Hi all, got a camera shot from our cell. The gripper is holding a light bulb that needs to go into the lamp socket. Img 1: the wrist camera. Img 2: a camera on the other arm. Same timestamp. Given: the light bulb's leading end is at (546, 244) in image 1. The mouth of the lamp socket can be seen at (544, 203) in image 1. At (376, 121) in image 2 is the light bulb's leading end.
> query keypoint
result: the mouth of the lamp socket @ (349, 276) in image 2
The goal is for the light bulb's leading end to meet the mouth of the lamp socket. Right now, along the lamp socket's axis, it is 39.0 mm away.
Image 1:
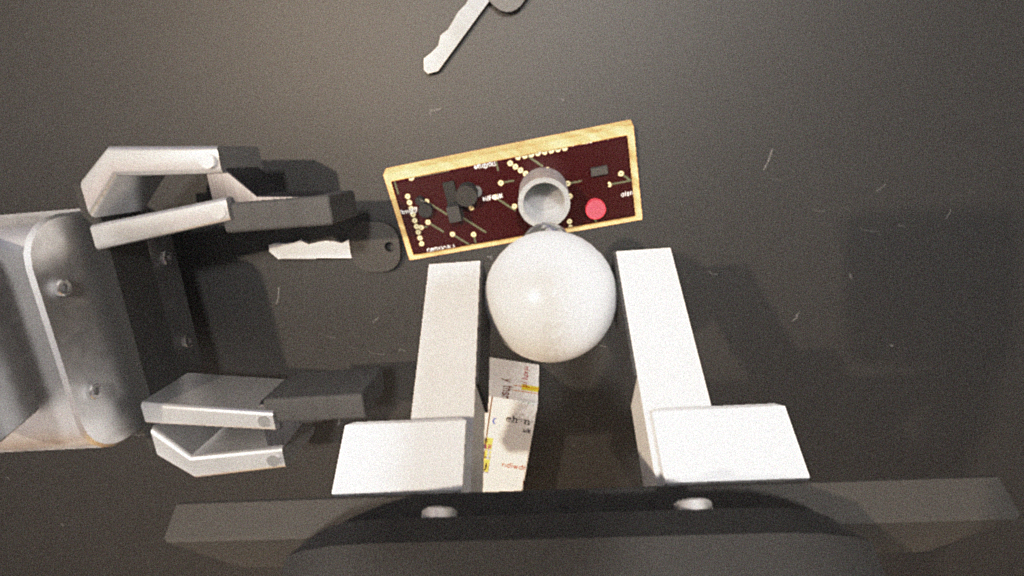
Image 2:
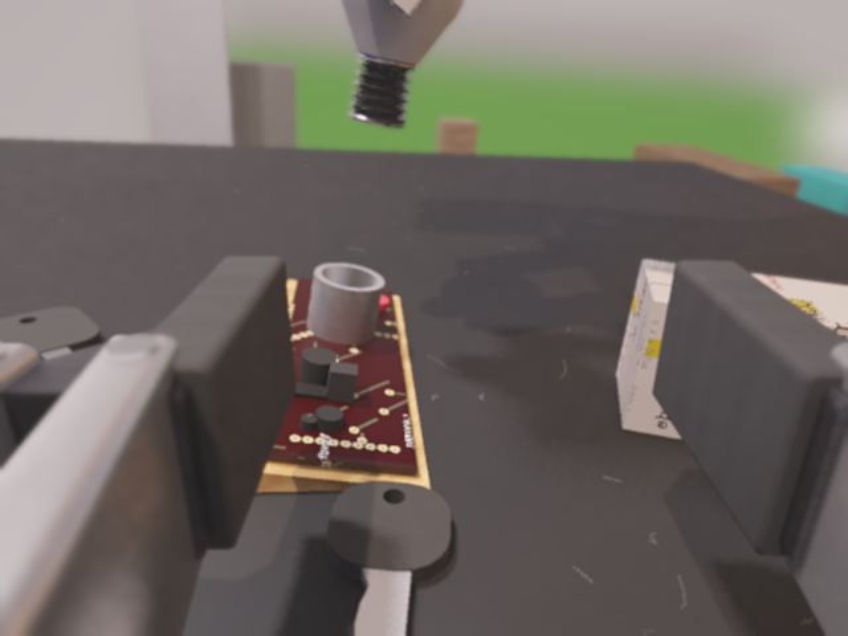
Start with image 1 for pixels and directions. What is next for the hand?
It's lined up and straight, so guide it straight in.
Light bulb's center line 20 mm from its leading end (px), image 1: (548, 275)
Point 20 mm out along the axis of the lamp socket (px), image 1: (545, 222)
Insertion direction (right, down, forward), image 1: [0.04, -0.44, 0.90]
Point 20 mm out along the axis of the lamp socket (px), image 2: (362, 201)
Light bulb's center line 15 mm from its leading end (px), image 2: (388, 52)
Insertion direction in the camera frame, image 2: [-0.21, 0.89, 0.40]
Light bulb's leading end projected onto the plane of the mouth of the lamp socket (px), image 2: (350, 276)
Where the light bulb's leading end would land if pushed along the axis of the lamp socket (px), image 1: (544, 203)
